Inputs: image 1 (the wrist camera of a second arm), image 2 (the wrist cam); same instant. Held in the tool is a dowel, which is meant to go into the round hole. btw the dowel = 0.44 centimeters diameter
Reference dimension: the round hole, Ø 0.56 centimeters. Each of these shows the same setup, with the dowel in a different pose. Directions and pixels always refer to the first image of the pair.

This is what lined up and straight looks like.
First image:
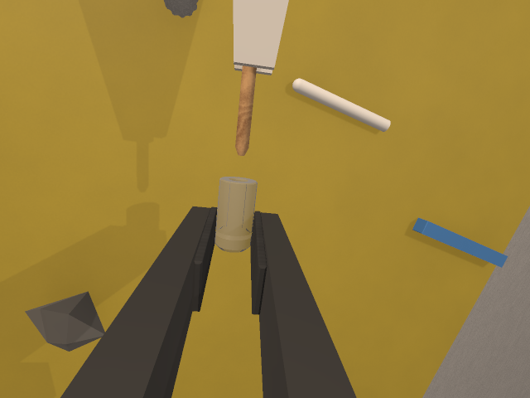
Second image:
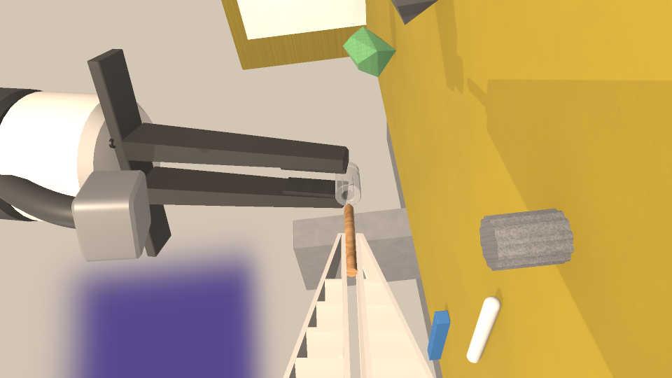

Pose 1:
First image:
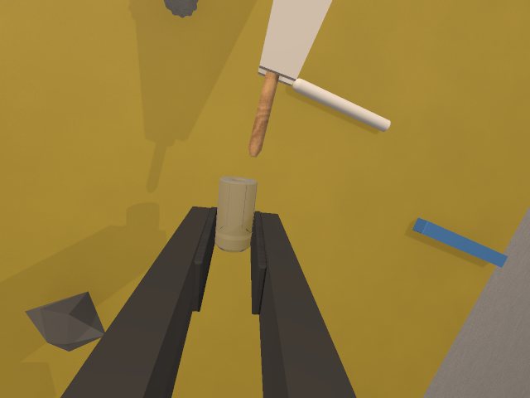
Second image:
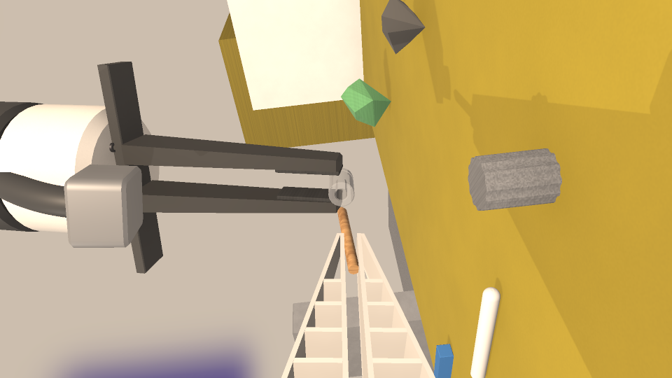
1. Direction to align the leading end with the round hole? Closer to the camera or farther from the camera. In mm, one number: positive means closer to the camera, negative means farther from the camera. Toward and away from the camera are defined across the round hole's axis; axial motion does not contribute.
0.1
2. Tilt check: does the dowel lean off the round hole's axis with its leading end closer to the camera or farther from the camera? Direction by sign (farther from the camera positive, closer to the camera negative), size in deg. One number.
-6
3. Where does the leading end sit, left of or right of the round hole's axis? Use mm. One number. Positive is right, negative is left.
3.9
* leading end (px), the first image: [253, 156]
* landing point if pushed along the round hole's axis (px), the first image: [250, 180]
